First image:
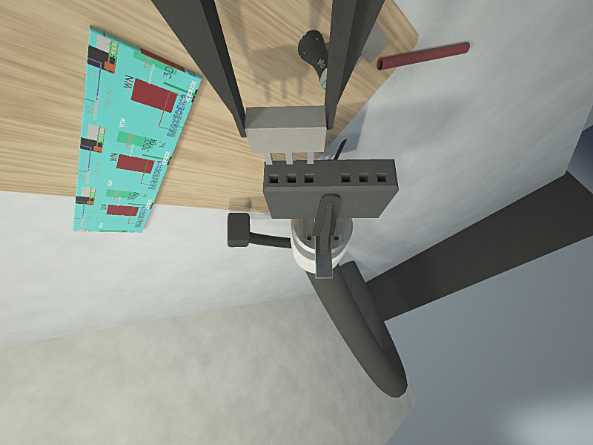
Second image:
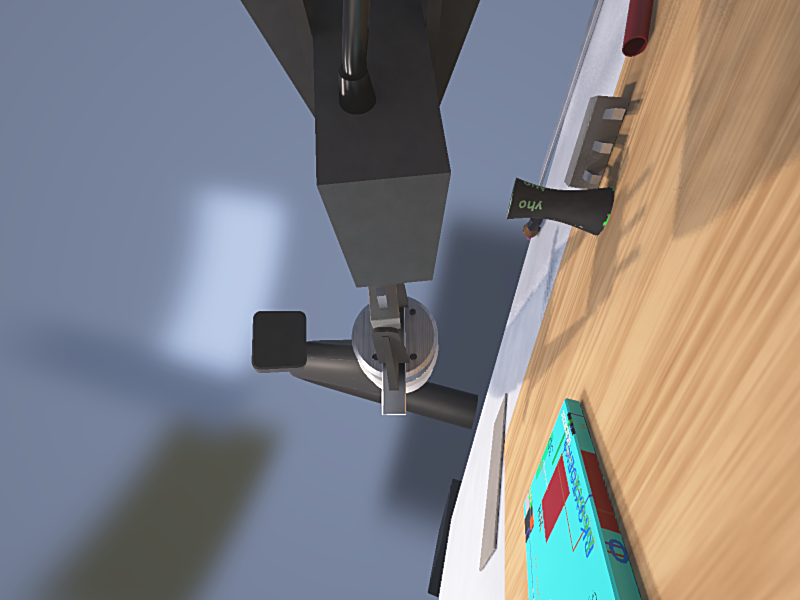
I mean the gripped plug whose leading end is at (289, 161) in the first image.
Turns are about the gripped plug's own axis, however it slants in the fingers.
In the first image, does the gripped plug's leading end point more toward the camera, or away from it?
away

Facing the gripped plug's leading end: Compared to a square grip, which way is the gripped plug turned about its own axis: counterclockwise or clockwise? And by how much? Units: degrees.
counterclockwise, 5 degrees

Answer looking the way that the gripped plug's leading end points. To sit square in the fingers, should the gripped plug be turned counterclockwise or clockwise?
counterclockwise
